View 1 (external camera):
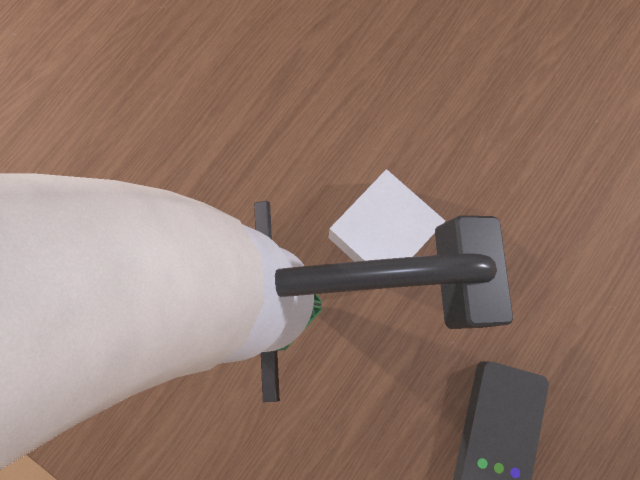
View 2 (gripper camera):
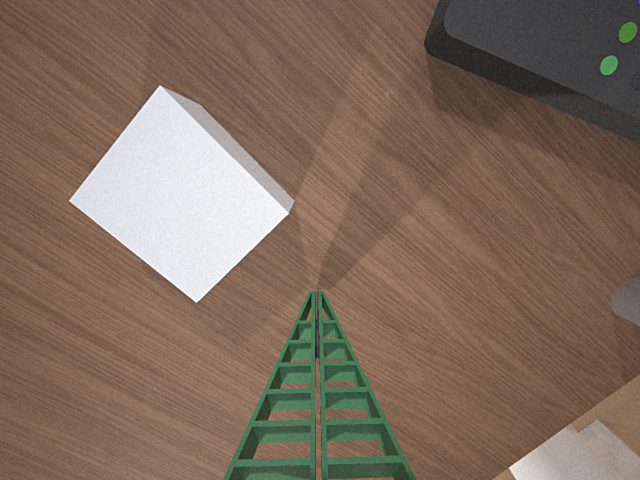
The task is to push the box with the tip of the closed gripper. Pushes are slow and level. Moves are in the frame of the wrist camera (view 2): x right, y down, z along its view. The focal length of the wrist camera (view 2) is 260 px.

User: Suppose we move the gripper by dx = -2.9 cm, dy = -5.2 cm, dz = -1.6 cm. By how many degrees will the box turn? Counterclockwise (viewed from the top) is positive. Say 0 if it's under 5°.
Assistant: 9

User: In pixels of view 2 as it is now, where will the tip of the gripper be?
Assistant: (259, 204)

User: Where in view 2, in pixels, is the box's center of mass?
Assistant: (198, 200)
